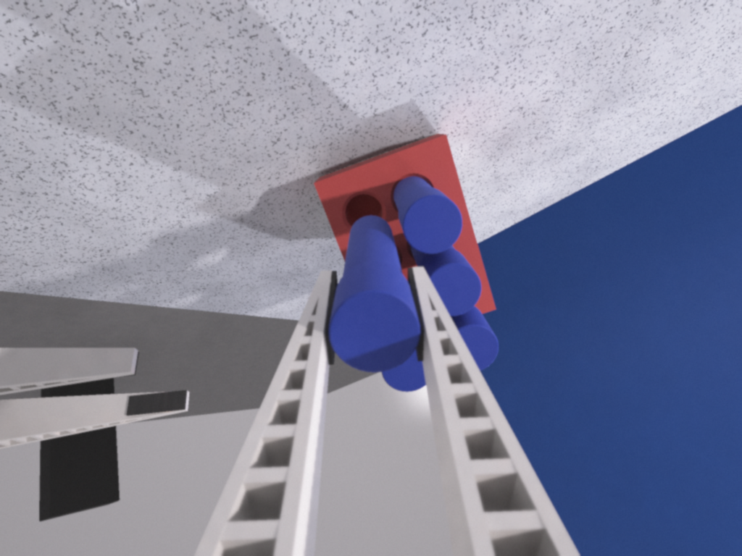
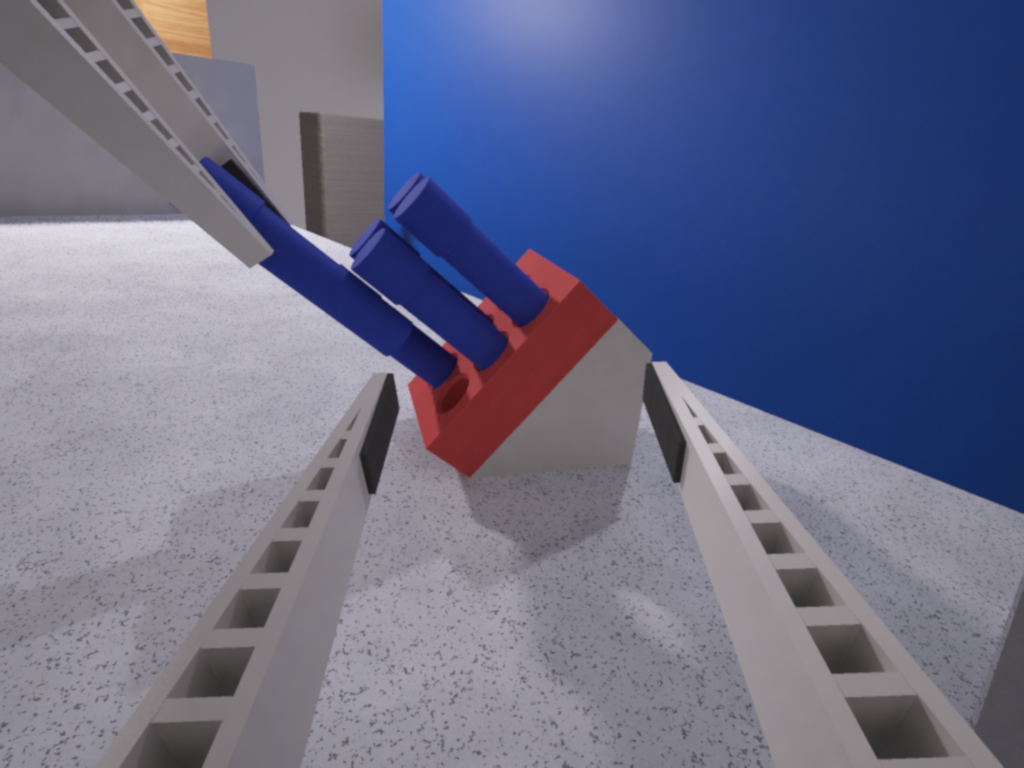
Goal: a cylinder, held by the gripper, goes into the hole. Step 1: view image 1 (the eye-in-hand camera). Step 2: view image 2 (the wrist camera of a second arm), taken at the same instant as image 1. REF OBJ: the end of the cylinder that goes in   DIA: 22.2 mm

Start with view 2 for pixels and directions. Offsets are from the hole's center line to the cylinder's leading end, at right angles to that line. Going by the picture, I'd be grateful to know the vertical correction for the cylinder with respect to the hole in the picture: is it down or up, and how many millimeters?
Down, 6 mm
